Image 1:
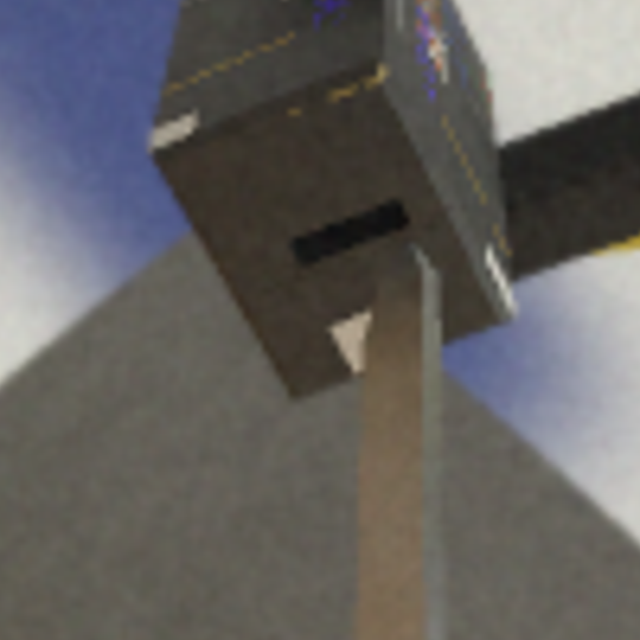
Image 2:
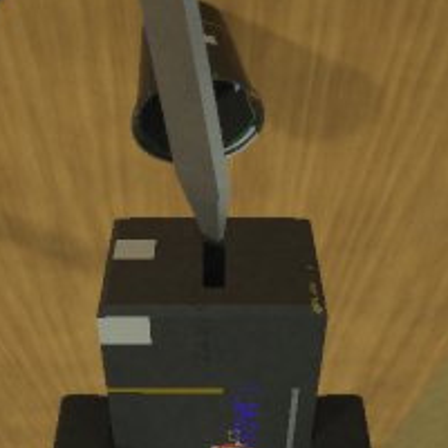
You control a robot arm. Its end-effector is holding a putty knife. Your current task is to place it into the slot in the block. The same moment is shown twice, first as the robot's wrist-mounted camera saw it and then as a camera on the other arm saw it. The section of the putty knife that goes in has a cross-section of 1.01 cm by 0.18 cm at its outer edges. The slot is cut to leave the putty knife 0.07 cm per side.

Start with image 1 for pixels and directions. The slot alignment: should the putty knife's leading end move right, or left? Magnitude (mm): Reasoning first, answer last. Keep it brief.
Leading end at x=400, y=256, slot at x=349, y=233
Gap along the axis ≈ 8.5 mm
Pushed straight in, it lands at x=399, y=216
Its miss has a component of 50.5 px right
Scale that way ≈ 10.64 px/mm
Offset = 50.5 / 10.64 = 4.7 mm
=> 4.7 mm left
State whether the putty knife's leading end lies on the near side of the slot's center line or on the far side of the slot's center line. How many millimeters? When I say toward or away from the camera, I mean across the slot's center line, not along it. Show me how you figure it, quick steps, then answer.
Image 1: leading end at x=400, y=256, slot at x=349, y=233
Image 2: leading end at x=212, y=235, slot at x=213, y=263
Let g be the gap along the axis, d the offset away from image 1's camera, and s the offset to the right in image 1
s ≈ 4.7 mm
In image 1 it looks 2.0 mm out along the axis: 0.45 g + 0.89 d - 0.02 s = 2.0
In image 2 it looks 3.8 mm out along the axis: 0.8 g + 0.24 d - 0.54 s = 3.8
Solving: g = 8.5 mm, d = -1.9 mm
=> 1.9 mm to the near side
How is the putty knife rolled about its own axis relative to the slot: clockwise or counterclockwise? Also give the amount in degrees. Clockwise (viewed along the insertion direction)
35° counterclockwise
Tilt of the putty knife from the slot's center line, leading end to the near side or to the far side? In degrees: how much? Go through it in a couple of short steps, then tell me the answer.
If it were straight, the putty knife would be seen about 28° from end-on
It's seen about 38° from end-on
Its tail end leans 38 - 28 = 10° to the far side, so its leading end points to the near side
=> 10° to the near side
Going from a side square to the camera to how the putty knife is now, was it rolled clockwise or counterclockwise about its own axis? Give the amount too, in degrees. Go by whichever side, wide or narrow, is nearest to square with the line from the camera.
31° clockwise
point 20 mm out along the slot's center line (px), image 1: x=346, y=334
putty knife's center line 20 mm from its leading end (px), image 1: x=399, y=397
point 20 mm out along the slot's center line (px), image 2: x=214, y=140
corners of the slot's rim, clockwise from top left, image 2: x=203, y=240, x=224, y=240, x=225, y=288, x=202, y=288
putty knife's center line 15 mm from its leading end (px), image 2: x=192, y=131
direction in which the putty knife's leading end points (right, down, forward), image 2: [0.16, 0.77, 0.62]
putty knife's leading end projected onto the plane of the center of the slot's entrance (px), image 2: x=212, y=285
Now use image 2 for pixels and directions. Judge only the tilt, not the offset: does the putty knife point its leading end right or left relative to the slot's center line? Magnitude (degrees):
9° right
